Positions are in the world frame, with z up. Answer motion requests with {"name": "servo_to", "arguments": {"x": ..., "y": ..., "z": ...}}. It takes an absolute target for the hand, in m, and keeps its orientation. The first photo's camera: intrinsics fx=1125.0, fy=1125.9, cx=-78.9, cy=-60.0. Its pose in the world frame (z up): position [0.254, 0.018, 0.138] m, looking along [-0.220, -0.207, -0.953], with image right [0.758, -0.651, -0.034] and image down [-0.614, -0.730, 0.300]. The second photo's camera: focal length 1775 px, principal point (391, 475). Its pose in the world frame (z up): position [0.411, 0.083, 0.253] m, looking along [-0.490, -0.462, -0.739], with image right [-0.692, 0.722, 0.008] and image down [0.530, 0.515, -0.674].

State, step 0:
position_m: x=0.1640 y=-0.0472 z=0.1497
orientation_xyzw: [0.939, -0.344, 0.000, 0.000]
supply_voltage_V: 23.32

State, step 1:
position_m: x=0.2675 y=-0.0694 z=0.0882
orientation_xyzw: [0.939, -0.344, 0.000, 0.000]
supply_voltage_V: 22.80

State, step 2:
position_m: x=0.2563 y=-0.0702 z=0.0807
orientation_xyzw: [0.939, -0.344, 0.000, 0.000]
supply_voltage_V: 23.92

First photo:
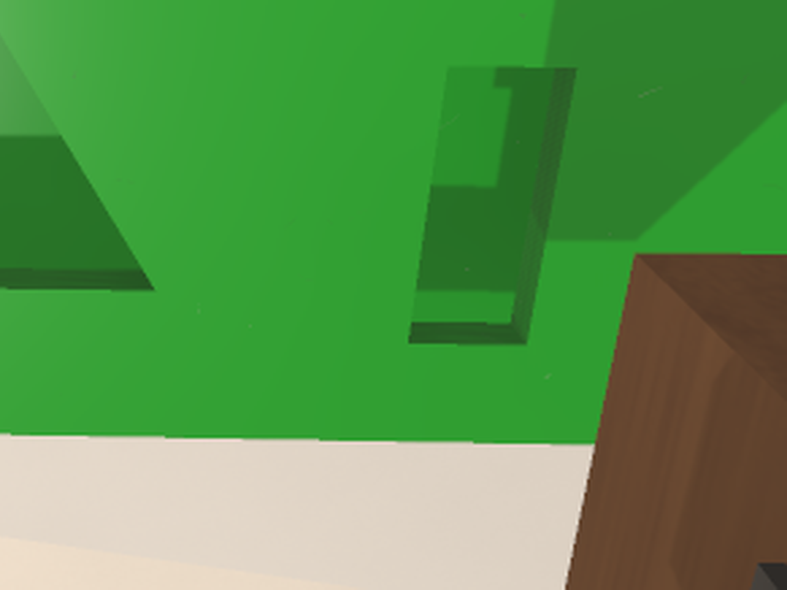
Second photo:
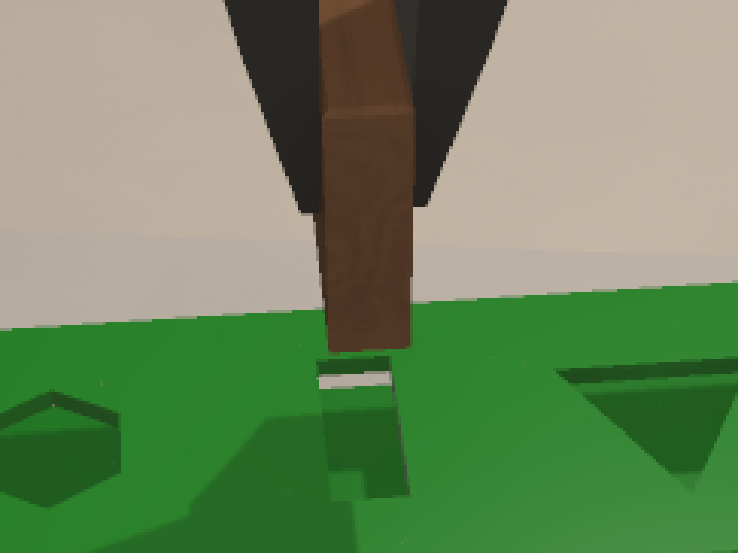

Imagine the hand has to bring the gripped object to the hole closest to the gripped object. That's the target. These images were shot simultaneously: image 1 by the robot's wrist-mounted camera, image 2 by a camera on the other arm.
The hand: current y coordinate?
-0.0702 m
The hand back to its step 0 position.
{"name": "servo_to", "arguments": {"x": 0.1640, "y": -0.0472, "z": 0.1497}}
